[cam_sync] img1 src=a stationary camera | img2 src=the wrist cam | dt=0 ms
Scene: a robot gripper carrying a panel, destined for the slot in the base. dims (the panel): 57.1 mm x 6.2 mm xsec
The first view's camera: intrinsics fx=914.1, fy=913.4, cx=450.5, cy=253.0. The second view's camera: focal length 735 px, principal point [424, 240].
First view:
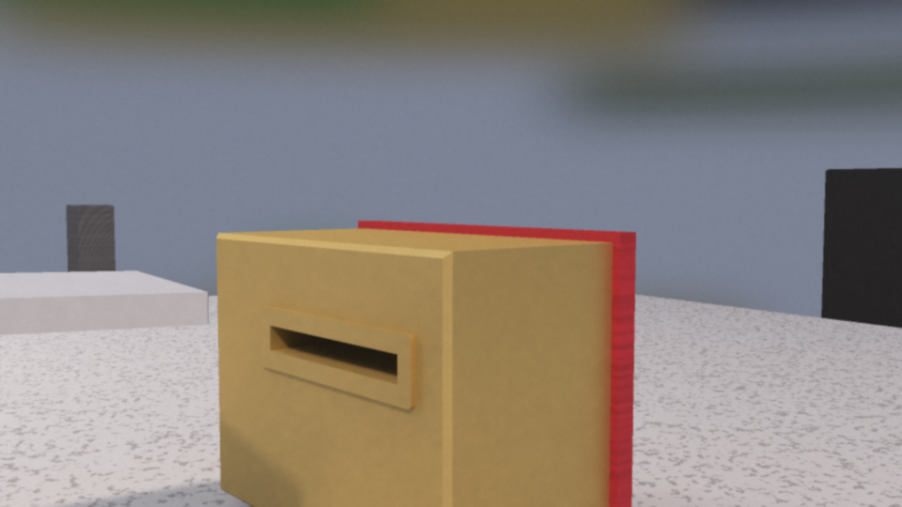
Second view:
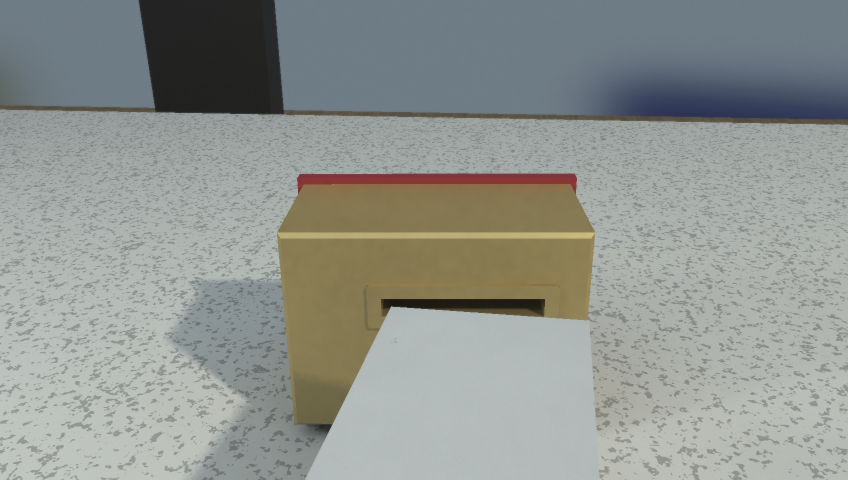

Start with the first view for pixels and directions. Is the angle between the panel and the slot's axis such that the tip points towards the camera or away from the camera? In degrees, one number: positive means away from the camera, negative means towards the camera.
-8
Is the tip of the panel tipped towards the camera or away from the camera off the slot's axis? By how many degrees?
towards, 8 degrees
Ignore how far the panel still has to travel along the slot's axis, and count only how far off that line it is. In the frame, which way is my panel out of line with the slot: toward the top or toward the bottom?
top
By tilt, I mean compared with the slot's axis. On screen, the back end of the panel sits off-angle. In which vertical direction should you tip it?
Down
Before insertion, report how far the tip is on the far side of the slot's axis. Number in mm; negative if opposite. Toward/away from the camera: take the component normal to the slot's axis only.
-9
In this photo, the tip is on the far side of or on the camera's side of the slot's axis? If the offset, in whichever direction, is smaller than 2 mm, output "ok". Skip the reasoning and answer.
camera's side
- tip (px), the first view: [168, 294]
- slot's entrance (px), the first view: [327, 352]
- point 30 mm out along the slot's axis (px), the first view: [217, 367]
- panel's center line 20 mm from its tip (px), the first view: [68, 297]
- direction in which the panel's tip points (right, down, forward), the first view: [0.85, -0.01, 0.53]
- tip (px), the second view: [487, 322]
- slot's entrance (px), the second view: [462, 307]
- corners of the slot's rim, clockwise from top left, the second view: [380, 298], [545, 299], [544, 316], [381, 316]
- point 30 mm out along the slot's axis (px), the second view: [465, 352]
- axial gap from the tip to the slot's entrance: 44 mm
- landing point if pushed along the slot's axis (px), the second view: [480, 260]
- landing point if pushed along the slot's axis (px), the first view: [340, 281]
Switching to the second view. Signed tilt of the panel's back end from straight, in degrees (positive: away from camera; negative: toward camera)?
-2°
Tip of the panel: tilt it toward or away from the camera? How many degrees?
Toward, 2°
